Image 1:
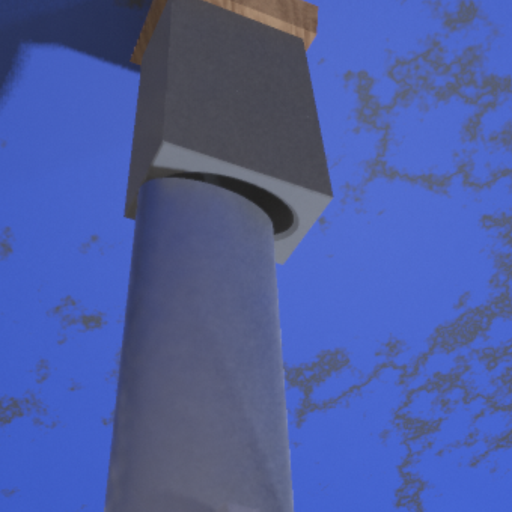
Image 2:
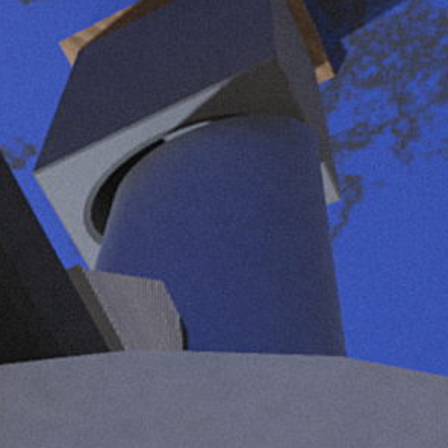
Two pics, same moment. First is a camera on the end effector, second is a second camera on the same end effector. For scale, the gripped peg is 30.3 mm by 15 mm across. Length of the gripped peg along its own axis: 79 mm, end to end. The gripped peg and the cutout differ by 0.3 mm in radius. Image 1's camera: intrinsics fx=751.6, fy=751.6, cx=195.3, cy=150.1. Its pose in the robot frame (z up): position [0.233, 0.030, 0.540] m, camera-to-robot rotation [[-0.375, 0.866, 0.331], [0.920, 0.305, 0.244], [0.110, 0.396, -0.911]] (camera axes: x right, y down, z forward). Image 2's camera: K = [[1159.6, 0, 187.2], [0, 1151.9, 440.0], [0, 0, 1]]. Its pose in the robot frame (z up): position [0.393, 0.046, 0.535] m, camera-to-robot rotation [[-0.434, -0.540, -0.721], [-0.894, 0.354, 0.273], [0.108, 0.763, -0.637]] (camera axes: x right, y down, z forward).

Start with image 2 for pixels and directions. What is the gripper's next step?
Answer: Turn the gripped peg 3° counterclockwise, as seen from its rear end. Shift the gripped peg 3.8 mm left and 2.5 mm to the far side. Then slide it straight in.
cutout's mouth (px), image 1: (227, 208)
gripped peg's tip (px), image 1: (206, 211)
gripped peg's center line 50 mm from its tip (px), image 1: (204, 442)
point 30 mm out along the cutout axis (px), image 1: (231, 325)
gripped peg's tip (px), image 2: (214, 177)
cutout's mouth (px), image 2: (187, 186)
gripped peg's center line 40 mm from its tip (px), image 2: (202, 299)
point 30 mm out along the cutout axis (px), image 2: (180, 280)
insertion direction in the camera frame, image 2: [0.03, -0.56, 0.83]
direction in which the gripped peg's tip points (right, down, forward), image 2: [0.05, -0.53, 0.84]
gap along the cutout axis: 2.2 mm
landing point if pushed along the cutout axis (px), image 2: (214, 171)
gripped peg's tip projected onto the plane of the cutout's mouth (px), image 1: (206, 203)

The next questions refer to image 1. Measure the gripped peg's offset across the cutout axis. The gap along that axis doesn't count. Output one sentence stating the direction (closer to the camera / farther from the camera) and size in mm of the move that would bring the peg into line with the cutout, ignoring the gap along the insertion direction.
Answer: Move it 1.5 mm farther from the camera.

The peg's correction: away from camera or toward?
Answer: Away from the camera.
